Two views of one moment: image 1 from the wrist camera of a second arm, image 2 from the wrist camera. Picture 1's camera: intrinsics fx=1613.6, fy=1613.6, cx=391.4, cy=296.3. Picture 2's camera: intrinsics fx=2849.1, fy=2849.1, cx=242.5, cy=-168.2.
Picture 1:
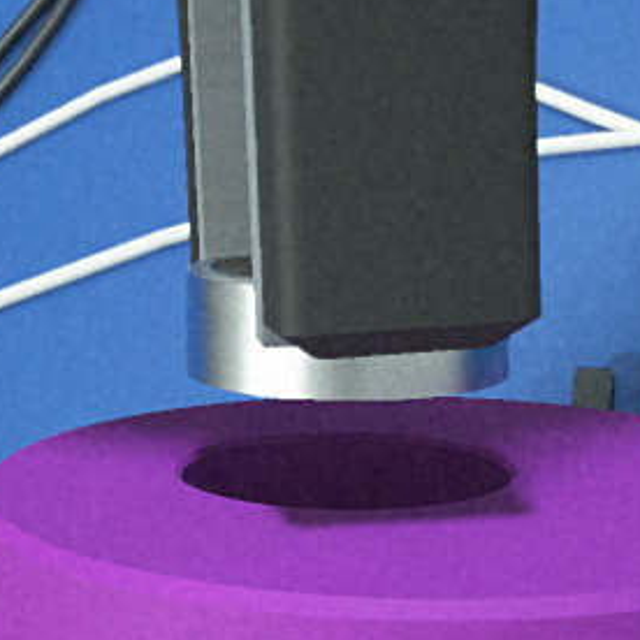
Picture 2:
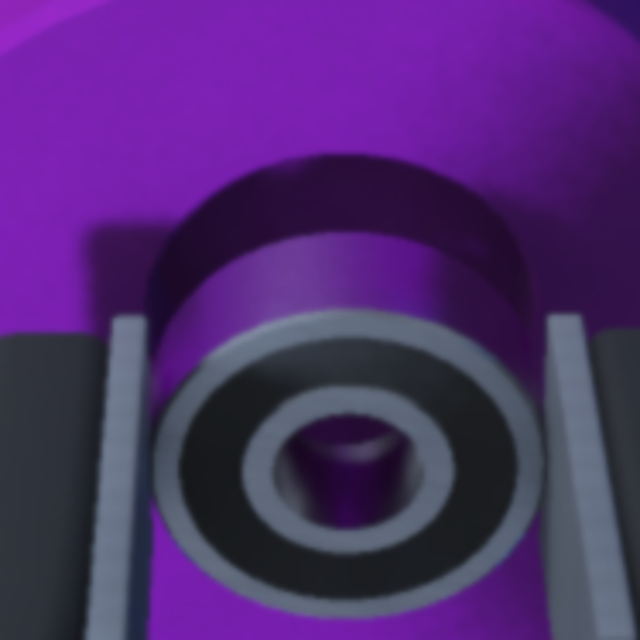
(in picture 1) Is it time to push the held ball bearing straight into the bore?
Yes. It's lined up and straight, so push it straight in.
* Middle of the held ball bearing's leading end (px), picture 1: [347, 370]
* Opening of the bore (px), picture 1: [346, 466]
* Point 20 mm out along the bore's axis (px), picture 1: [349, 209]
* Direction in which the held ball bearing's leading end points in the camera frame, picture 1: [-0.02, 0.99, 0.12]
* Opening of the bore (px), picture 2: [342, 316]
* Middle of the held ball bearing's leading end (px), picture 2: [344, 388]
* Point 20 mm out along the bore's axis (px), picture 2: [350, 521]
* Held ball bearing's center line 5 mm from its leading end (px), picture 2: [346, 440]
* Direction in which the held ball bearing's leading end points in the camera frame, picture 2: [0.01, -0.47, 0.88]
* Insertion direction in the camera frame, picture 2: [0.01, -0.47, 0.88]
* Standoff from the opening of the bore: 8 mm
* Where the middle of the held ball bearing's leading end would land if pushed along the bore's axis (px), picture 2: [342, 315]
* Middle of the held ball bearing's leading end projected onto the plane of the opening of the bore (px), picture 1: [346, 466]
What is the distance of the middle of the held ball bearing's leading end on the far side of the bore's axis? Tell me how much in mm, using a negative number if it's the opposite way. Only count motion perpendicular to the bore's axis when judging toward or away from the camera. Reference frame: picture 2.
0
